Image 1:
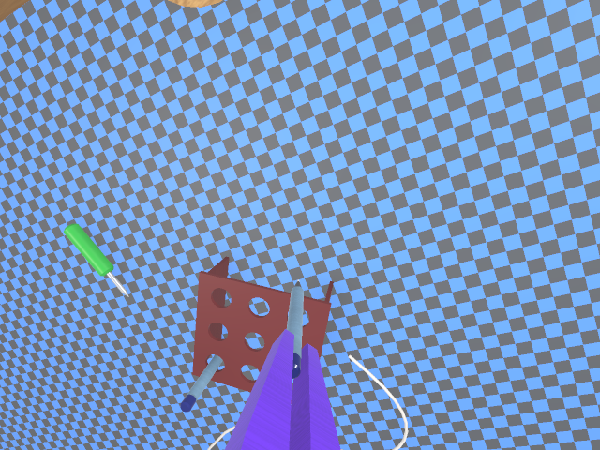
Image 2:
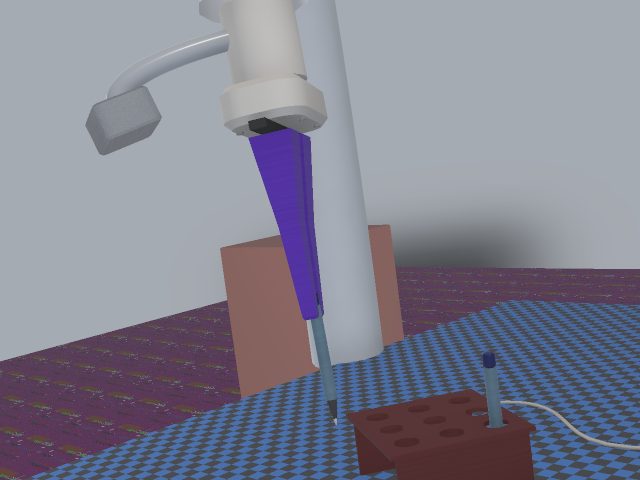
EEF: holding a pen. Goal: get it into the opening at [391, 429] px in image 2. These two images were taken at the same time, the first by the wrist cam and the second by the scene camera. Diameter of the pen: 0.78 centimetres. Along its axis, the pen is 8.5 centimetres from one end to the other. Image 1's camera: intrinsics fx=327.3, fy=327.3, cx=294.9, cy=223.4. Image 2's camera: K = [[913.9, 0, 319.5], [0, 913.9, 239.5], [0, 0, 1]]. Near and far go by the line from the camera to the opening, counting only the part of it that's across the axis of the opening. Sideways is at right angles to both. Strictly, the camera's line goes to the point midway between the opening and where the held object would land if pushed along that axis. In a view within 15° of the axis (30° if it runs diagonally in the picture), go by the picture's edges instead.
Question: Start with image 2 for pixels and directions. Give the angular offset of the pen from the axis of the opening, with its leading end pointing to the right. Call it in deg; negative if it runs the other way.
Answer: 3
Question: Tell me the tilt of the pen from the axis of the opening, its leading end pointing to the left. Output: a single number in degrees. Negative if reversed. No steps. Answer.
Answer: -3
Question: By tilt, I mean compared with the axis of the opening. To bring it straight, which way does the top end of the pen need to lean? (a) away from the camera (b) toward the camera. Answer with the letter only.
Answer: b
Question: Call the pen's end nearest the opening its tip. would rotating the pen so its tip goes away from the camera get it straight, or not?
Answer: yes
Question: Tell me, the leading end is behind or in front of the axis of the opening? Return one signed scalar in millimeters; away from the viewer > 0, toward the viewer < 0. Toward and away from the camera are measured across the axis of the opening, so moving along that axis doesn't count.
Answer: 16.8
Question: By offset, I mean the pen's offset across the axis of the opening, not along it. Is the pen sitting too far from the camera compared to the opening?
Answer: Yes
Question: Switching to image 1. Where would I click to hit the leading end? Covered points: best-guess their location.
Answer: [298, 280]
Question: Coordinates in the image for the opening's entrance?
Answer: [258, 307]
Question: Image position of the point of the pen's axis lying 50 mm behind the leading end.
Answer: [294, 323]
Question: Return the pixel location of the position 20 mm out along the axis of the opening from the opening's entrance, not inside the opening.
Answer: [248, 323]
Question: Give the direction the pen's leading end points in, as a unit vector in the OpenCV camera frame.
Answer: [0.04, -0.28, 0.96]
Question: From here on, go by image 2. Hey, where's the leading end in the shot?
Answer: [336, 424]
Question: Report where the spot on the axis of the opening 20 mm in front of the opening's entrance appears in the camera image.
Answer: [387, 397]
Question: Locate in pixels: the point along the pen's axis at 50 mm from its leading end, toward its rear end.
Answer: [321, 347]
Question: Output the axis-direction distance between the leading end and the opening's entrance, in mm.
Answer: 1.7 mm
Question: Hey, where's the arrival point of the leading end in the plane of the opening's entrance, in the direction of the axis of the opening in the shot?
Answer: [336, 427]
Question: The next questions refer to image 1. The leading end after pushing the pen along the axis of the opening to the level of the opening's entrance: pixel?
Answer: [298, 279]
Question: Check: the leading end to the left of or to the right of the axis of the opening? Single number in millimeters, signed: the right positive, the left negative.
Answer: 14.0
